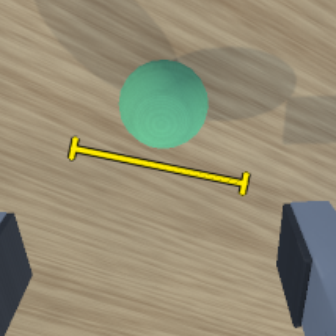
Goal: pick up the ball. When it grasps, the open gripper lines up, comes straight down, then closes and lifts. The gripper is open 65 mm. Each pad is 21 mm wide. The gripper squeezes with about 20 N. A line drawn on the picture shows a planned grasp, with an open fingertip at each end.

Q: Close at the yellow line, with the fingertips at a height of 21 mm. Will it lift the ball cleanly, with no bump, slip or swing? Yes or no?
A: No
